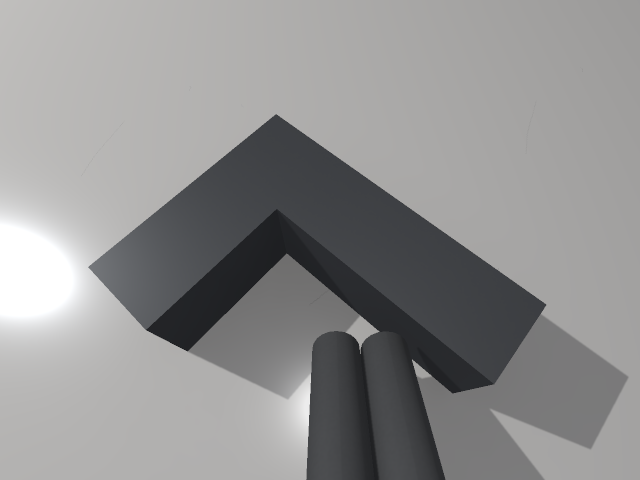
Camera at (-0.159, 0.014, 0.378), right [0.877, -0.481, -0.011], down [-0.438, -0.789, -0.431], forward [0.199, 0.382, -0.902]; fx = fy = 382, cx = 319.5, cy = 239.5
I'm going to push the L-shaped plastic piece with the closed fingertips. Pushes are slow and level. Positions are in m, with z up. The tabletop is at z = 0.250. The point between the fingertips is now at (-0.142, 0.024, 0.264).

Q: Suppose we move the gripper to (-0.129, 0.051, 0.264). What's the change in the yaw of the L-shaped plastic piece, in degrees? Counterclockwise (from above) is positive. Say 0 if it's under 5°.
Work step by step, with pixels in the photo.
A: The push goes from (359, 356) to (349, 260).
In the photo, it goes mostly up.
The center of mass is at (310, 252).
The push's line passes right of the center of mass.
Pushing up, right of the center of mass, turns it counterclockwise.
Answer: 21
